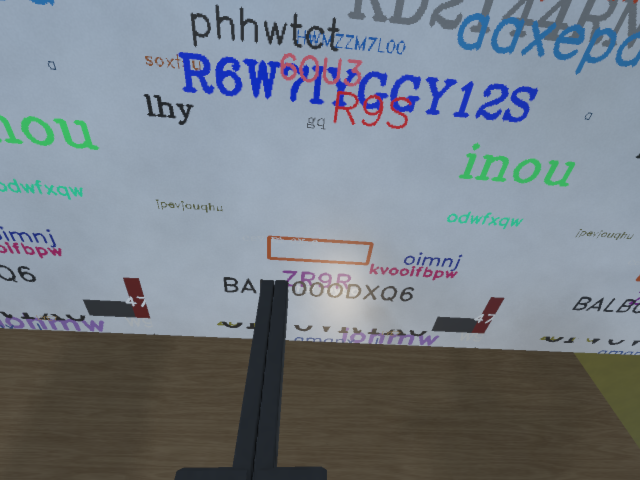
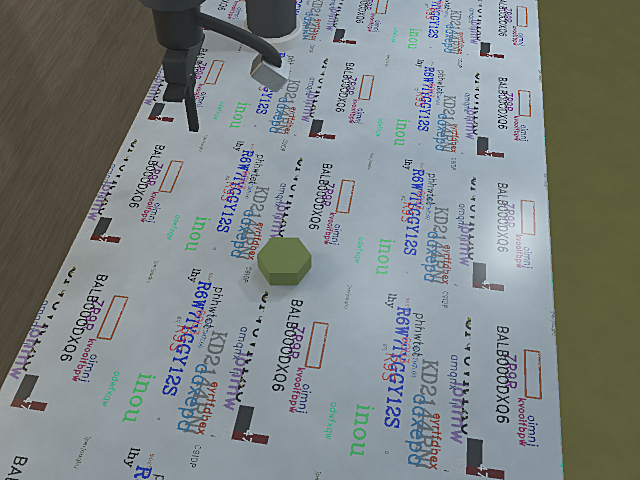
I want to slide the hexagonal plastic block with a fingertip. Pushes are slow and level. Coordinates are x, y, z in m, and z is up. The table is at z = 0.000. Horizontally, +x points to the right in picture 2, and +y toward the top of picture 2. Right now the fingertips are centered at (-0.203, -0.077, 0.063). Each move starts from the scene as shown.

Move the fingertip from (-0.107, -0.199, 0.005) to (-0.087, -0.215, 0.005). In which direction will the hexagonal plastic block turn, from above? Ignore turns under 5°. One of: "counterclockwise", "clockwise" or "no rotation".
clockwise

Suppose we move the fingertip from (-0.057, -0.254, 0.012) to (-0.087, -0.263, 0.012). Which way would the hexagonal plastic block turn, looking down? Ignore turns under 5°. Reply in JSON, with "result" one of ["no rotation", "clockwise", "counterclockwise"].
{"result": "clockwise"}

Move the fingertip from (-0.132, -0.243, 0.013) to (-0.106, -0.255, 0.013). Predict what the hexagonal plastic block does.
It slides, and turns counterclockwise by about 20° (seen from above).

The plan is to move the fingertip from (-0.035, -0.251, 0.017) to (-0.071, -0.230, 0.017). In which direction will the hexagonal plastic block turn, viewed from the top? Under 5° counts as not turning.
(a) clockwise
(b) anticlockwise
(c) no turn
b

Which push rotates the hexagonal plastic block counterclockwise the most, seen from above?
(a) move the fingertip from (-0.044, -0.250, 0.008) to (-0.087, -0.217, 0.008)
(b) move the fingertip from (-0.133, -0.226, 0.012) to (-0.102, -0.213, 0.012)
(a)

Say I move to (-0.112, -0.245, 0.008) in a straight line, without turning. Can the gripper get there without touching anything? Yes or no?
No

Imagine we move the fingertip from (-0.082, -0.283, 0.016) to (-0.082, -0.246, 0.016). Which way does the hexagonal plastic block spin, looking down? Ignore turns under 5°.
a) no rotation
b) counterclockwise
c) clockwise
b

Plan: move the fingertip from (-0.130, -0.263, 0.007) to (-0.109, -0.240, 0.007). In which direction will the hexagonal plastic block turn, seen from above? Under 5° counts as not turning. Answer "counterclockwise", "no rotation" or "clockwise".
clockwise
